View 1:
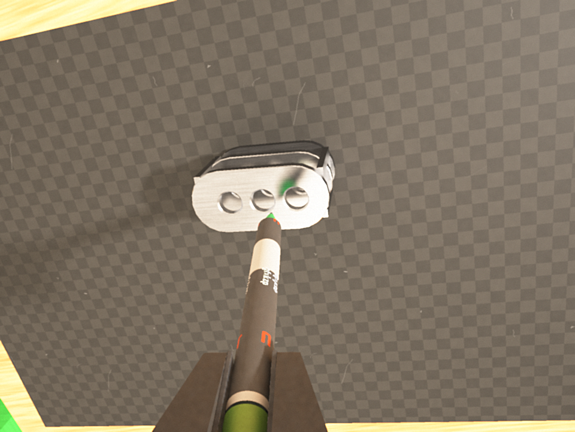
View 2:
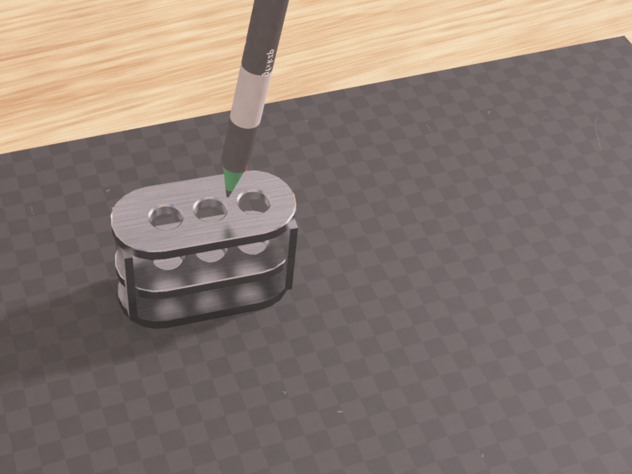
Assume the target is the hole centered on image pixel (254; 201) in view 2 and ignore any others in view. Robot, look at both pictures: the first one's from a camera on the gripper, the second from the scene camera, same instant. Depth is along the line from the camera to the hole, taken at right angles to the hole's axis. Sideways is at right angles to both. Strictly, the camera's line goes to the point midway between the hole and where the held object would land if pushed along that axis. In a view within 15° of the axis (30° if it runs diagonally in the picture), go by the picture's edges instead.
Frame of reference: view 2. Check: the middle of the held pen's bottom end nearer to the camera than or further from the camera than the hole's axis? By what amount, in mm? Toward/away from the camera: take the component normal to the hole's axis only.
Nearer, 5.6 mm
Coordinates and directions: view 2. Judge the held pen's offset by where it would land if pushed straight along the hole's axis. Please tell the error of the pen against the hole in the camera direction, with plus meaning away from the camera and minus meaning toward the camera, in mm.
-5.6 mm
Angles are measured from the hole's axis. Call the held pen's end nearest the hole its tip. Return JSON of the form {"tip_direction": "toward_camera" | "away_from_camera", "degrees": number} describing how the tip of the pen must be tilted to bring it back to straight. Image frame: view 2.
{"tip_direction": "away_from_camera", "degrees": 2.0}
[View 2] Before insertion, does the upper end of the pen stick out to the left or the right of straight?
right
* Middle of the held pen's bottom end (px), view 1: (271, 212)
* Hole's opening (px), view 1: (296, 199)
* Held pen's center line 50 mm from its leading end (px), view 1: (264, 267)
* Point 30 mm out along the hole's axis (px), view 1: (285, 226)
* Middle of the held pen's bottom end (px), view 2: (227, 196)
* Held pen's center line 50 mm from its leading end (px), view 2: (251, 88)
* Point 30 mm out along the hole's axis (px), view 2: (257, 142)
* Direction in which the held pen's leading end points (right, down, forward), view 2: [-0.22, 0.67, 0.71]
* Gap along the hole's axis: 8.3 mm
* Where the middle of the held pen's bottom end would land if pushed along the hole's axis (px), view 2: (227, 212)
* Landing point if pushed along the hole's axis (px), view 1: (274, 206)
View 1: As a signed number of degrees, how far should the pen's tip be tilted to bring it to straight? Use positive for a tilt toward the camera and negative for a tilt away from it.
+3.7°
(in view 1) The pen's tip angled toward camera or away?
away
